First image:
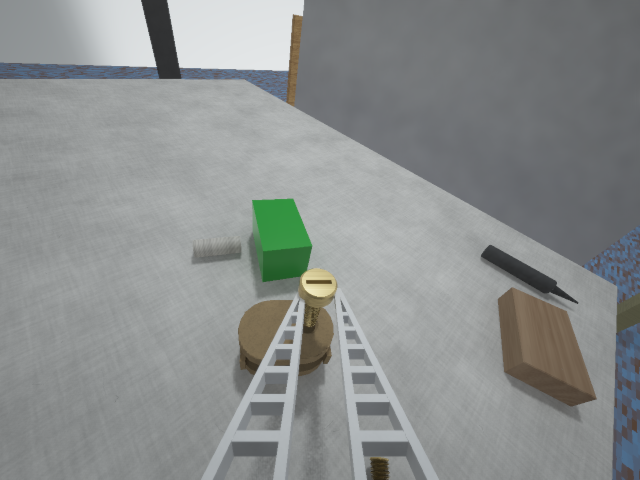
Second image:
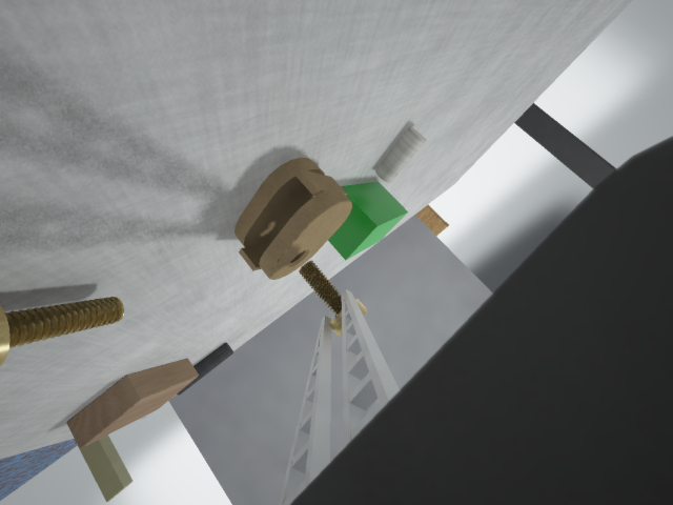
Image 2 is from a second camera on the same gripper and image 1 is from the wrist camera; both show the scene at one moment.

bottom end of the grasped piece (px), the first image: (308, 319)
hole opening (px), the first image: (307, 323)
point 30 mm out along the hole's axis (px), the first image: (315, 296)
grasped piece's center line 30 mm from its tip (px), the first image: (316, 290)
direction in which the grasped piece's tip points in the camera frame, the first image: [-0.17, 0.71, 0.68]
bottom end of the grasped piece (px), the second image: (305, 266)
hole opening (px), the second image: (299, 258)
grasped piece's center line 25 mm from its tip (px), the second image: (336, 303)
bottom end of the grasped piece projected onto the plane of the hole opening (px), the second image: (299, 258)
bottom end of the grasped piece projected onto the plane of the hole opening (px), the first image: (307, 323)
